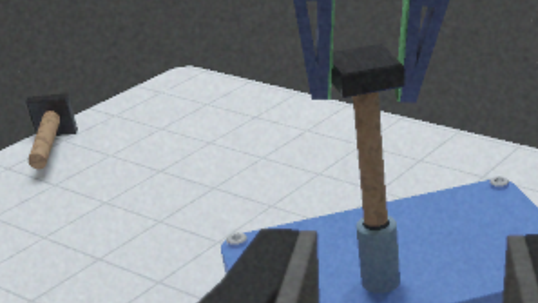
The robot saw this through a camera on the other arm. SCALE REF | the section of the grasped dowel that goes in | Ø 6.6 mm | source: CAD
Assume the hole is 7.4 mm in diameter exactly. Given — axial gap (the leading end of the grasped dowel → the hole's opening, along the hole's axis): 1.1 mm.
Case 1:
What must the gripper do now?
It's lined up and straight, so push it straight in.
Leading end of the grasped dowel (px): (375, 220)
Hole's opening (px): (376, 223)
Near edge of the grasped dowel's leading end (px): (376, 226)
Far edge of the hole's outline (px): (375, 216)
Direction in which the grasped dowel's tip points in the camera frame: [0.04, 0.79, 0.61]
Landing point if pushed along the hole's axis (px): (376, 223)
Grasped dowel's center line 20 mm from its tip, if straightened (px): (370, 152)
